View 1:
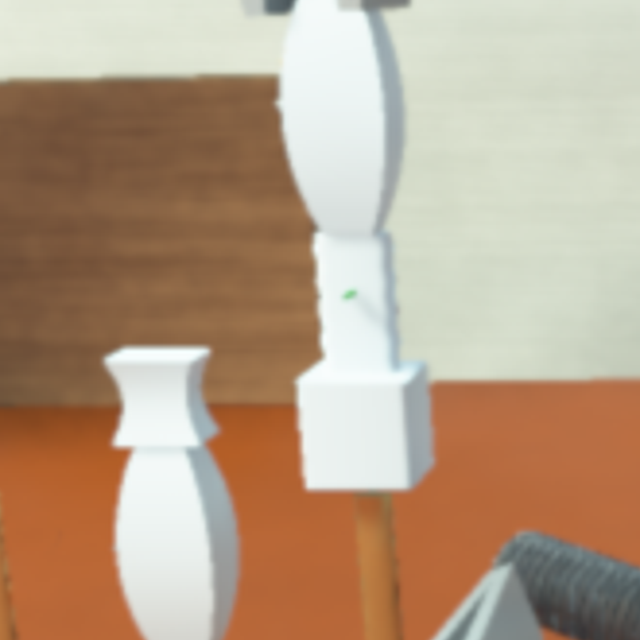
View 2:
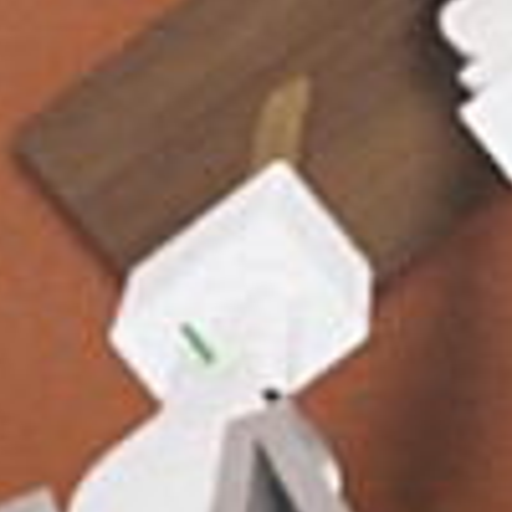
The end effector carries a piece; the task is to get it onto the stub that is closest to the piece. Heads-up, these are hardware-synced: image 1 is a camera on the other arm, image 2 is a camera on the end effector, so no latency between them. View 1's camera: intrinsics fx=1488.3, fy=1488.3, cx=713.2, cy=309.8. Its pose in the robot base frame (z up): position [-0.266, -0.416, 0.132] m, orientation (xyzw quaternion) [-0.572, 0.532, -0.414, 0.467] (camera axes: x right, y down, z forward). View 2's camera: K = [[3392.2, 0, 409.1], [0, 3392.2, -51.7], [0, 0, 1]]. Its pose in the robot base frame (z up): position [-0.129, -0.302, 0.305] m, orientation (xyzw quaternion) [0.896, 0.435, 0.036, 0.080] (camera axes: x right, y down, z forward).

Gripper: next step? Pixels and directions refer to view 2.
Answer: It's lined up and straight, so slide it straight on.
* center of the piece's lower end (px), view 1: (371, 477)
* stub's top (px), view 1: (372, 493)
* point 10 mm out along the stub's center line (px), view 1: (366, 421)
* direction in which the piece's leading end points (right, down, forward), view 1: [0.02, 0.98, 0.22]
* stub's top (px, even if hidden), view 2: (252, 265)
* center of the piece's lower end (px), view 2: (251, 274)
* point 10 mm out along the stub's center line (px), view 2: (245, 304)
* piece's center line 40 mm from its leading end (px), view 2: (214, 455)
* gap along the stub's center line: 2.3 mm
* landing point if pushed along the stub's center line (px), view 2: (252, 266)
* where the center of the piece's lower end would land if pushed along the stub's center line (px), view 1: (372, 493)
